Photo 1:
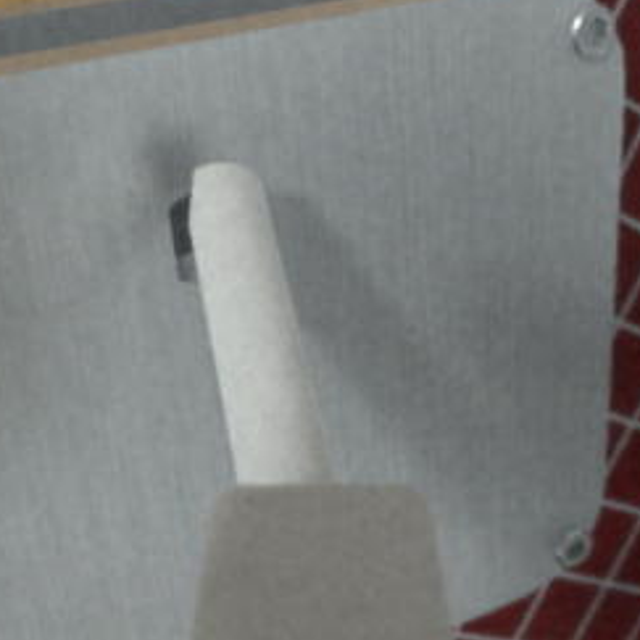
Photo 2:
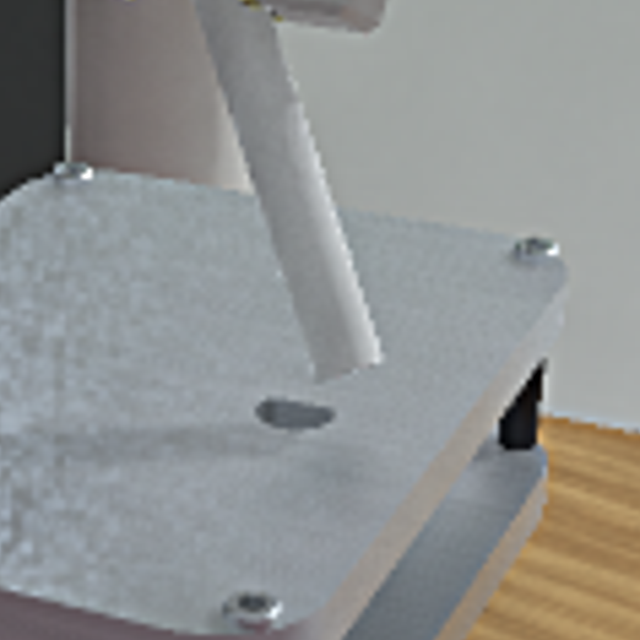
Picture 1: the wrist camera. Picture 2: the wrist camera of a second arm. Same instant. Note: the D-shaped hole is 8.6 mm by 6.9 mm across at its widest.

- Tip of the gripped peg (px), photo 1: [217, 194]
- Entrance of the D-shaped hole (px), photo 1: [201, 238]
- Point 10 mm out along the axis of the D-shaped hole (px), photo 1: [245, 275]
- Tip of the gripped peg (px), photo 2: [349, 371]
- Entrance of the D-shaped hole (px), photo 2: [294, 412]
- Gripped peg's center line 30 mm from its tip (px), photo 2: [264, 107]
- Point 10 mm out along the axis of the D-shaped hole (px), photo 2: [298, 330]
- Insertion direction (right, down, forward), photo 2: [0.03, 0.88, 0.47]
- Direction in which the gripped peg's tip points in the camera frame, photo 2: [0.31, 0.95, 0.02]
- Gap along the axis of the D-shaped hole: 6 mm
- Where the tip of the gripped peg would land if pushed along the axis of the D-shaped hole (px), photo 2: [346, 422]
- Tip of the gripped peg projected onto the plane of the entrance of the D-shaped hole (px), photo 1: [190, 175]
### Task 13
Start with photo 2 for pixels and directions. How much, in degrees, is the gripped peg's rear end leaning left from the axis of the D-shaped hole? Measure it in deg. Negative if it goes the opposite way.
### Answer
+21
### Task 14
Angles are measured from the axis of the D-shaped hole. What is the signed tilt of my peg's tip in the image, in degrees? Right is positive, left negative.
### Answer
21°
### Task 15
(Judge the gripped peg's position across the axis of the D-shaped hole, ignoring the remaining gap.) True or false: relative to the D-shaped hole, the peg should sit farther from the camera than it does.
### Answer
True
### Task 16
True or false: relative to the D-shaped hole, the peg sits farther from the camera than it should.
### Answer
False
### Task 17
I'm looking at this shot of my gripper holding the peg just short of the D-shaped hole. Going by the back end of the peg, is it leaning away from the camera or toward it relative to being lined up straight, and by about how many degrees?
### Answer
Away from the camera, 23°
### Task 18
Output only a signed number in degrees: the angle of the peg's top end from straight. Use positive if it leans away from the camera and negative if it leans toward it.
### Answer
23
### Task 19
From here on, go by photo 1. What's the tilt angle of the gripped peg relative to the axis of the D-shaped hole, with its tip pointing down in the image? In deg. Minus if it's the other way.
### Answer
-28
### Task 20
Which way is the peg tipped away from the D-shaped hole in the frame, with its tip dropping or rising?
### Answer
rising
